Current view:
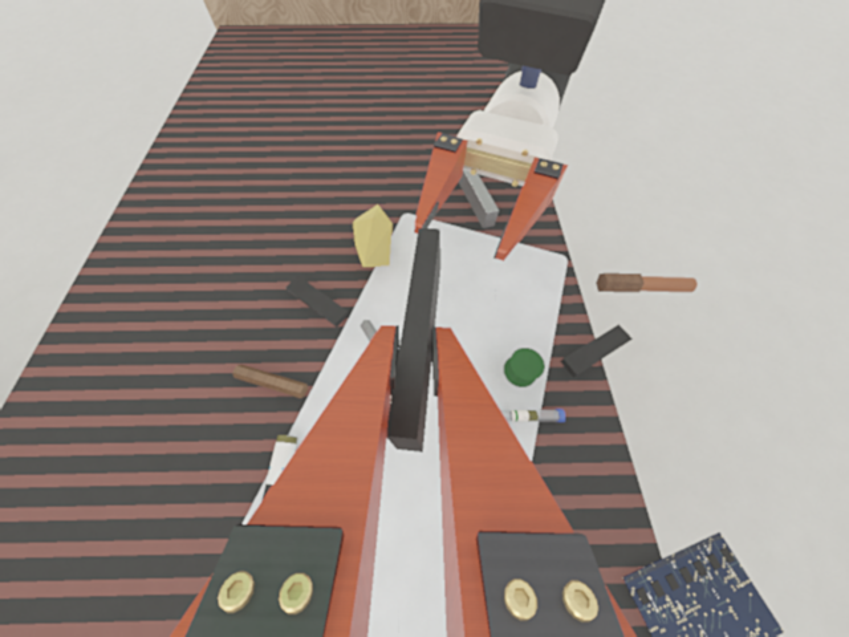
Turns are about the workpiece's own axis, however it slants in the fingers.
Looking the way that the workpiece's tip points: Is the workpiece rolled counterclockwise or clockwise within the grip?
Counterclockwise
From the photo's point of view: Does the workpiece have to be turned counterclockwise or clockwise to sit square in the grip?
Clockwise
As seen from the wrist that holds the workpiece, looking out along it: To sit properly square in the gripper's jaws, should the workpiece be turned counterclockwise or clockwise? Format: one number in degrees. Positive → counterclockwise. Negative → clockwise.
-6.3
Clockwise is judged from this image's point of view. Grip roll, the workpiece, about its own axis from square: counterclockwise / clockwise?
Counterclockwise
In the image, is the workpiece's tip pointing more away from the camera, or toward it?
Away
